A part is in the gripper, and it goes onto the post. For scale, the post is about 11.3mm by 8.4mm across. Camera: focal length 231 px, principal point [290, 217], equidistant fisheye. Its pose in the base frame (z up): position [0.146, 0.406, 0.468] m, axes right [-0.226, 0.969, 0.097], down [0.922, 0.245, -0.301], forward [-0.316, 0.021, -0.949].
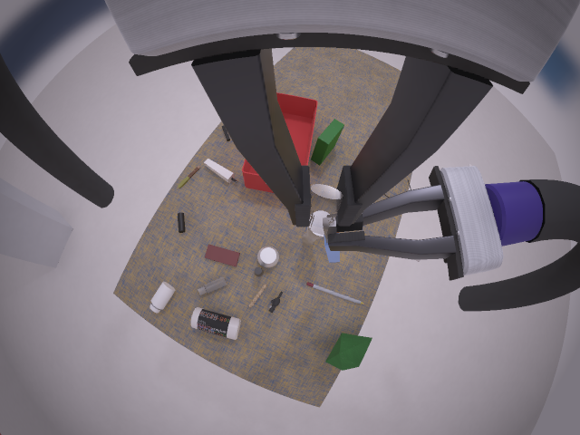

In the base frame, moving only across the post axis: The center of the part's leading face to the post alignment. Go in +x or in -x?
-x
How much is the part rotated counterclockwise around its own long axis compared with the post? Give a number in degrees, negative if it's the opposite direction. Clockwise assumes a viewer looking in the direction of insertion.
-19.5
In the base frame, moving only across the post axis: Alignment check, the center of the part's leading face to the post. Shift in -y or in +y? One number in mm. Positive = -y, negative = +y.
-7.0
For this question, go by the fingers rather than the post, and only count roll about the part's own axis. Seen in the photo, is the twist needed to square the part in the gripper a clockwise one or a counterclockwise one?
It's a counterclockwise twist.
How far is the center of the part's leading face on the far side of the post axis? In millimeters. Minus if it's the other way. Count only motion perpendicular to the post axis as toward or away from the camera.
-2.9
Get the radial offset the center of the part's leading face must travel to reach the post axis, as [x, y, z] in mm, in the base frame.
[-6.1, 7.0, 2.3]
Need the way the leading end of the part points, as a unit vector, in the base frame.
[0.03, 0.15, -0.99]
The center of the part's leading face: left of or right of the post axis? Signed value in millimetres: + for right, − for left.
-9.1
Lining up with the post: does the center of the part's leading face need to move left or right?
Right
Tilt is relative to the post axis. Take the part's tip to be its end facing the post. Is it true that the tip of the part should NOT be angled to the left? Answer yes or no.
yes
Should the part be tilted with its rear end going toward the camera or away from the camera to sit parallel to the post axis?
Away
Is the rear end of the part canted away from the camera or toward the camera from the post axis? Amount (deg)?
1.8° toward
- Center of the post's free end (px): [329, 222]
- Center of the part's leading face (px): [319, 226]
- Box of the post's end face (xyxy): [322, 216, 336, 227]
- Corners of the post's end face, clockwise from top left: [322, 217], [335, 216], [336, 226], [322, 227]
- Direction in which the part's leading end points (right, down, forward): [0.05, 0.36, 0.93]
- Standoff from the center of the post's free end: 2.7 mm
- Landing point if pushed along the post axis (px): [319, 227]
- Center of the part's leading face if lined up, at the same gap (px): [329, 220]
